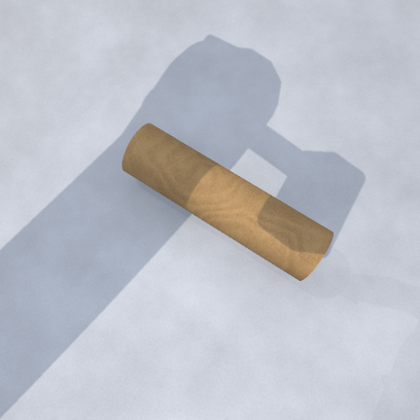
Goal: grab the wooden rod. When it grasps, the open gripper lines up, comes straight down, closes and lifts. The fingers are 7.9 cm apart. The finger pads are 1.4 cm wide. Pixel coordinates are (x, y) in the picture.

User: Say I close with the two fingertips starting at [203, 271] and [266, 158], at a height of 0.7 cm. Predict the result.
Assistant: It's held firmly, and lifts cleanly.
